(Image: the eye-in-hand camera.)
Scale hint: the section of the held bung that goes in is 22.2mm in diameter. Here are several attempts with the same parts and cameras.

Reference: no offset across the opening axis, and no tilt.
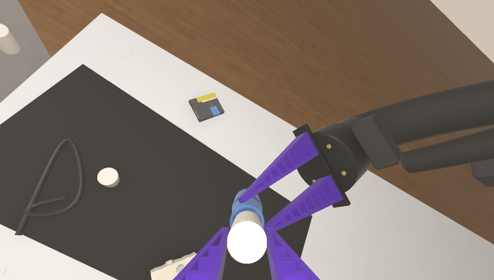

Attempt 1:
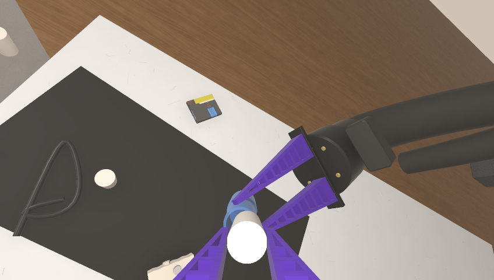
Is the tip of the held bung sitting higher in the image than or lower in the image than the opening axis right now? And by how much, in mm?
higher, 2.1 mm

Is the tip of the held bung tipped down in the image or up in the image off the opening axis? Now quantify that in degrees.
0.0 degrees

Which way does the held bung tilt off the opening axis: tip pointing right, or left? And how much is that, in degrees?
0.0 degrees
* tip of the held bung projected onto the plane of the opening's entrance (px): (247, 221)

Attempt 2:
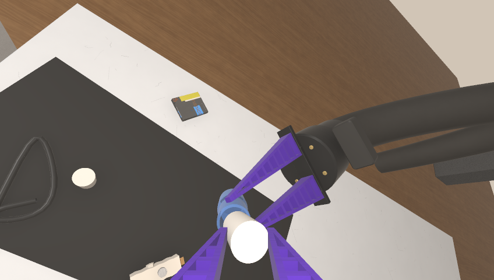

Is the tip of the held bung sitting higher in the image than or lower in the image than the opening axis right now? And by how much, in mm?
lower, 0.1 mm

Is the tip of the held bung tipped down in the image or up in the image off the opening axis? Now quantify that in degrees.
down, 0.2 degrees

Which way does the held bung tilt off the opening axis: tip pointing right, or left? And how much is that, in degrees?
left, 10.4 degrees
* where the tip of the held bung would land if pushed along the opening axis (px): (236, 222)

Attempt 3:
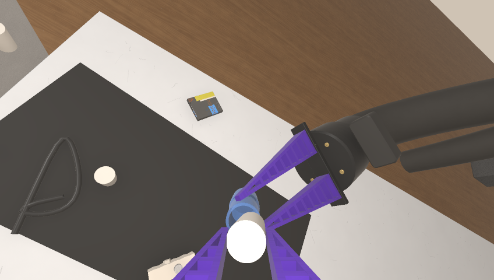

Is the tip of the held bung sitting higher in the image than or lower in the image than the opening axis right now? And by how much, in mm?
lower, 2.6 mm

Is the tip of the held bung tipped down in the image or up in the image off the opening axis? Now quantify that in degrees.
down, 2.1 degrees

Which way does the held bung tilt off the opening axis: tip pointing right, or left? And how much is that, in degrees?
right, 6.0 degrees
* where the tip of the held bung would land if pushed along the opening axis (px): (251, 224)
